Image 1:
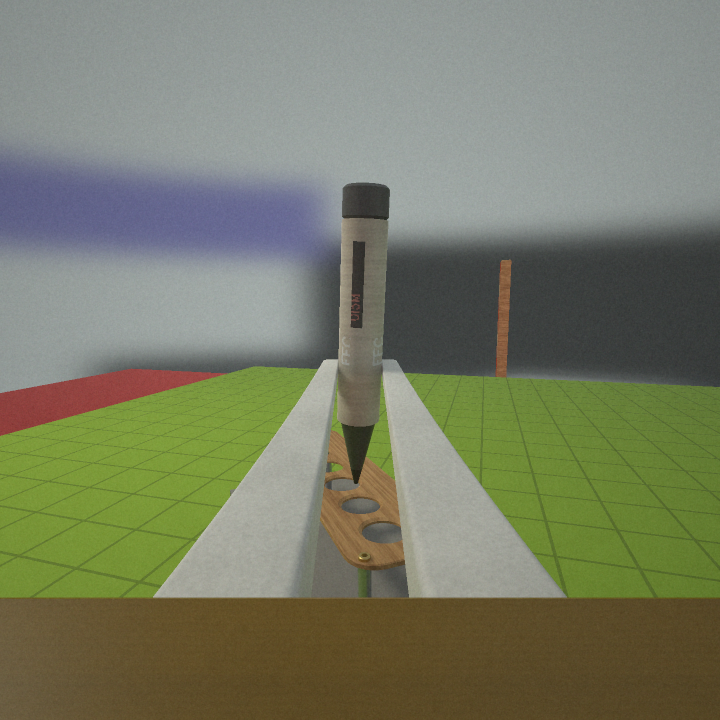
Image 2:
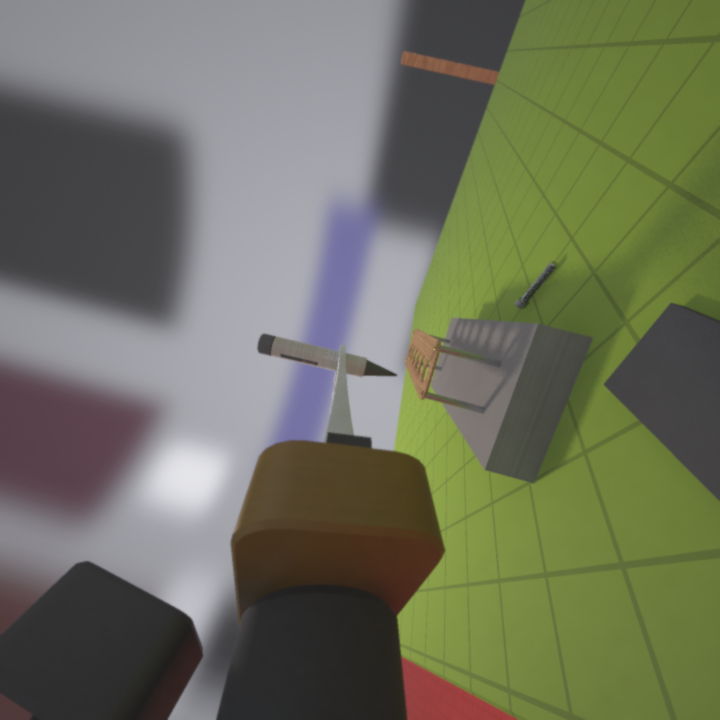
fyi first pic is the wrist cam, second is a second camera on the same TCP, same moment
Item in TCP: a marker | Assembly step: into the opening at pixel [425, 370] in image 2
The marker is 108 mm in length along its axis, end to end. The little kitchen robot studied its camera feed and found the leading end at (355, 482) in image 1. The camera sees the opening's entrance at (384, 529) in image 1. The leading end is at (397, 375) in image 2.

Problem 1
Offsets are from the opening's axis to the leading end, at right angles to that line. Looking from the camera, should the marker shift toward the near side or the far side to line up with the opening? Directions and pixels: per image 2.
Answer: Near side
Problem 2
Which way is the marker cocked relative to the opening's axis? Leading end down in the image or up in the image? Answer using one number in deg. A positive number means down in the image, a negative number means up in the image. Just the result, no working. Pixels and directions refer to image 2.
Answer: -1
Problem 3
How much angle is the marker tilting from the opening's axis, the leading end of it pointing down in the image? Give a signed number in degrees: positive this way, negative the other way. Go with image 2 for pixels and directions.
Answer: -1
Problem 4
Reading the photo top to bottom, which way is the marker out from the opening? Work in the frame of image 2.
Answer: Toward the bottom
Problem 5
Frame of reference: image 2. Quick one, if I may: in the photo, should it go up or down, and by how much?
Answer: Up, 9.2 mm
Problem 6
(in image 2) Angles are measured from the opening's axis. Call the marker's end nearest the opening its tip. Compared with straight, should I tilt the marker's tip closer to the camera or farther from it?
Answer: Closer to the camera.
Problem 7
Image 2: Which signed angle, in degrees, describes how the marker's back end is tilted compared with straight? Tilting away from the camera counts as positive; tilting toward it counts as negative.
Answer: -6°
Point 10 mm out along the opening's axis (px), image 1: (384, 505)
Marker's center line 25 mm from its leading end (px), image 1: (358, 422)
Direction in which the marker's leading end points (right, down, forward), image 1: [-0.03, 0.97, 0.23]
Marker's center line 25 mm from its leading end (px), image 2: (366, 368)
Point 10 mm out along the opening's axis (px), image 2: (412, 367)
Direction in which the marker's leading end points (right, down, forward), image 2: [0.97, 0.23, 0.06]
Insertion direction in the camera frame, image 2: [0.97, 0.26, -0.04]
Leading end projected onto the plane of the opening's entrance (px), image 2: (420, 381)
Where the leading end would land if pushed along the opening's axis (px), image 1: (356, 529)
